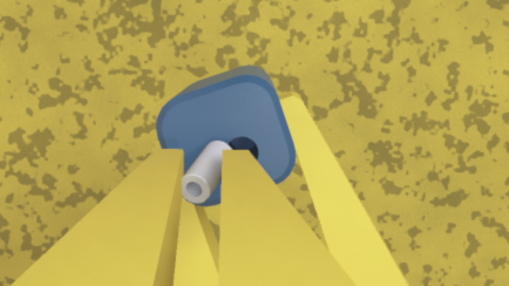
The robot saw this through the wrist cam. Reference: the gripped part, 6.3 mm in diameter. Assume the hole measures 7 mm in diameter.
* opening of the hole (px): [242, 153]
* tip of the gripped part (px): [219, 154]
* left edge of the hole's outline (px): [225, 153]
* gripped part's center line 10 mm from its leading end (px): [203, 176]
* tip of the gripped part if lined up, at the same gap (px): [241, 155]
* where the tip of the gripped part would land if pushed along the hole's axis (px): [220, 152]
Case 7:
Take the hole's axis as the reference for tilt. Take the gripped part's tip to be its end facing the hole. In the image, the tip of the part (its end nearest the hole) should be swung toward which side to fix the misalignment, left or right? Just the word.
left
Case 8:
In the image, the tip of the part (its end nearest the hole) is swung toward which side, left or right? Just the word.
right
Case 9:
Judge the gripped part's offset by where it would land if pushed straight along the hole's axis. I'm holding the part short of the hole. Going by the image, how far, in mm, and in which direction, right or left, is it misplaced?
4.6 mm, left
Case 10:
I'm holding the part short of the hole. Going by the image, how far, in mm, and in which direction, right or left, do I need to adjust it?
4.6 mm, right
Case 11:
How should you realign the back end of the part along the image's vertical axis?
Tilt it up
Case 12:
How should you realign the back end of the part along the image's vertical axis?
Tilt it up
